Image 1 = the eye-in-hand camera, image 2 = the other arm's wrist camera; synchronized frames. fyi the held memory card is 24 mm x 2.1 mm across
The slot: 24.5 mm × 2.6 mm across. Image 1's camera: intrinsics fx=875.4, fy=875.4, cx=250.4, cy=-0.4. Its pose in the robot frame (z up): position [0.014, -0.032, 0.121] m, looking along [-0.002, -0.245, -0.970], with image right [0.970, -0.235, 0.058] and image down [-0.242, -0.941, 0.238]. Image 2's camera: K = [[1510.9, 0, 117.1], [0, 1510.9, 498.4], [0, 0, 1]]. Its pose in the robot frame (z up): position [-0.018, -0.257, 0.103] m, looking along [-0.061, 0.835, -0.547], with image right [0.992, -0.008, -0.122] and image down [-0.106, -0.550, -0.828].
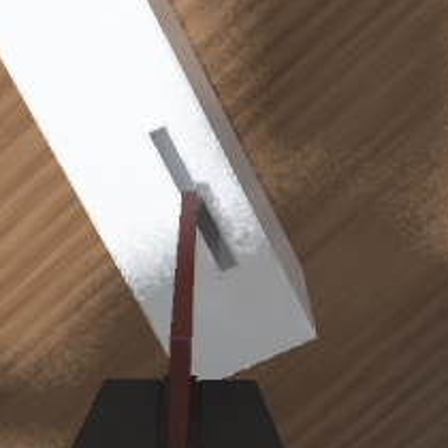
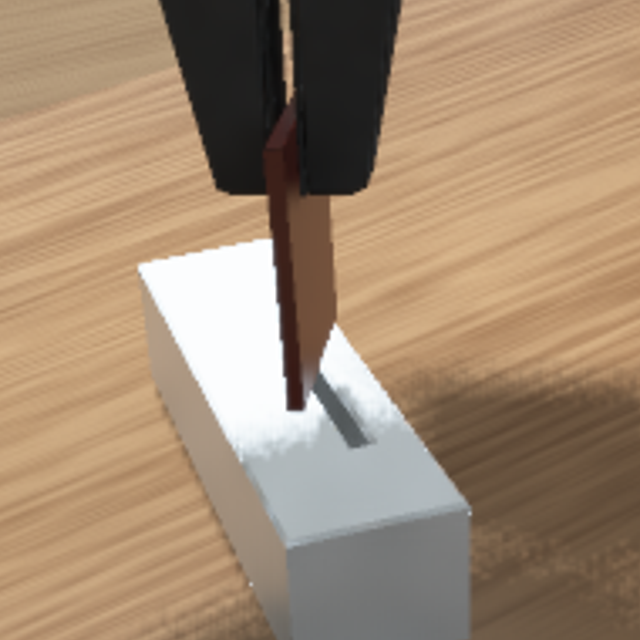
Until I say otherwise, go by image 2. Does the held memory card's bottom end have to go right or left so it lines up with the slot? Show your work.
Leading end at [313, 362], slot at [329, 396]
Gap along the axis ≈ 8.3 mm
Pushed straight in, it lands at [316, 420]
Its miss has a component of 14.3 px left
Scale that way ≈ 8.01 px/mm
Offset = 14.3 / 8.01 = 1.8 mm
Answer: right
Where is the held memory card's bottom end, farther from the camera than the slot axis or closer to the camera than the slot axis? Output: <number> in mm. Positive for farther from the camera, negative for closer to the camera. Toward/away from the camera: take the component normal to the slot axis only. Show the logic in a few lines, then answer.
Image 2: leading end at [313, 362], slot at [329, 396]
Image 1: leading end at [187, 270], slot at [193, 203]
Let g be the gap along the axis, d the offset away from image 2's camera, and s the offset to the right in image 2
s ≈ -1.8 mm
In image 2 it looks 4.3 mm out along the axis: 0.86 g + 0.5 d = 4.3
In image 1 it looks 9.0 mm out along the axis: 0.45 g - 0.88 d - 0.15 s = 9.0
Solving: g = 8.3 mm, d = -5.7 mm
Answer: -5.7
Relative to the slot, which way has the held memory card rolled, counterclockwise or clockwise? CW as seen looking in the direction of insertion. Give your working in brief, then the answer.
Across its leading end, its midline runs from [305, 362] to [322, 362]
Matched to the slot, that would run from [305, 364] to [321, 360]
So it's rolled about 27° clockwise
Answer: clockwise
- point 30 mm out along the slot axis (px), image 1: [192, 328]
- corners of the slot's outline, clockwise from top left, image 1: [148, 135], [164, 127], [237, 267], [221, 274]
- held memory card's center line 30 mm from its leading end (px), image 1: [178, 428]
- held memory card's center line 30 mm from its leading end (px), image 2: [294, 124]
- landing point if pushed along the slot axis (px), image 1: [187, 240]
